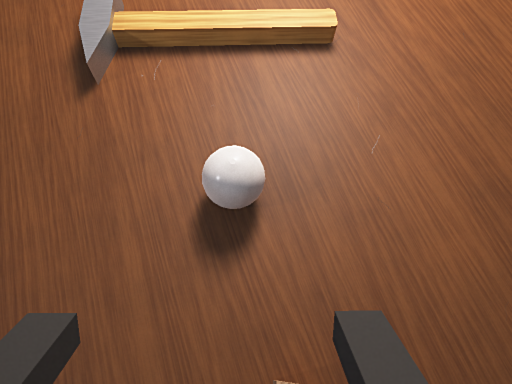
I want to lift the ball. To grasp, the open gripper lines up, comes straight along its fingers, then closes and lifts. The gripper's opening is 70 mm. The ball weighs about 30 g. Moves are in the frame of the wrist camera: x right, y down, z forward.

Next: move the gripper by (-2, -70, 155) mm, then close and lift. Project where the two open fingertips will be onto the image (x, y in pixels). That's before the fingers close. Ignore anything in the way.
(183, 144) and (283, 144)

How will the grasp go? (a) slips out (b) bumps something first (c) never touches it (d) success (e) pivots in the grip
a
